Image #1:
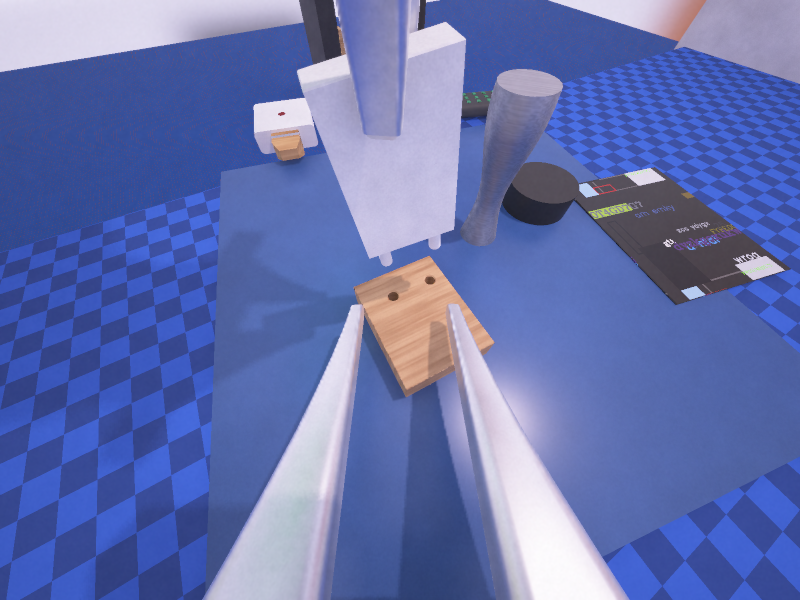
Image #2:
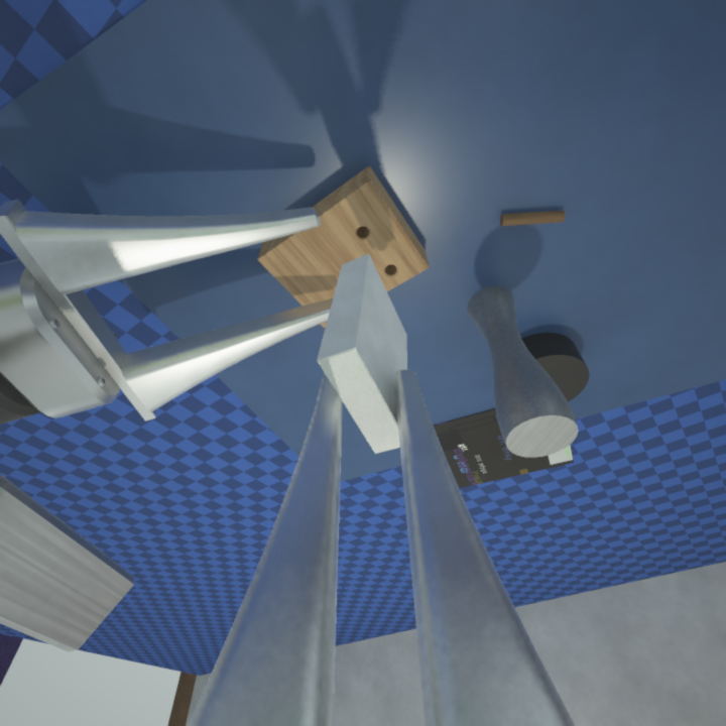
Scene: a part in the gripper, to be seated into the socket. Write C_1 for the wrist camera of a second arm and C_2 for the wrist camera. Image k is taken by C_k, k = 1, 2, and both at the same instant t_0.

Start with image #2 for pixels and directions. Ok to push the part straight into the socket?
No. Tilt the part's rear end 4° right and 8° to the far side, pivoting on its tip. Turn it 10° counterclockwise, as seen from its rear end. Shift the part 1 mm right and 2 mm to the far side. Then slide it straight in.
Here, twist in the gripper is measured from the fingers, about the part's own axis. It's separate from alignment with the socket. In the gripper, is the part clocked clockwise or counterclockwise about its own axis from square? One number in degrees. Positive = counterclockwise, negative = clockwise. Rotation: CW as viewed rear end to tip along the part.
25
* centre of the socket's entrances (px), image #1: [411, 287]
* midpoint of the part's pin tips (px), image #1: [410, 253]
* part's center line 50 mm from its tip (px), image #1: [396, 166]
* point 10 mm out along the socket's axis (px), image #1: [412, 278]
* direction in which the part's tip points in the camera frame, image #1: [0.14, 0.46, 0.88]
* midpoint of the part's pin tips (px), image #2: [377, 285]
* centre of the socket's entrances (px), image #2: [377, 252]
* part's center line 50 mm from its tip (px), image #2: [371, 348]
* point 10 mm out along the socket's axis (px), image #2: [378, 262]
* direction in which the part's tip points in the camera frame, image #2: [0.07, -0.59, 0.80]
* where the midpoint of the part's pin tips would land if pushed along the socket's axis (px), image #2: [375, 249]
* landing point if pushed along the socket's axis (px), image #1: [409, 289]
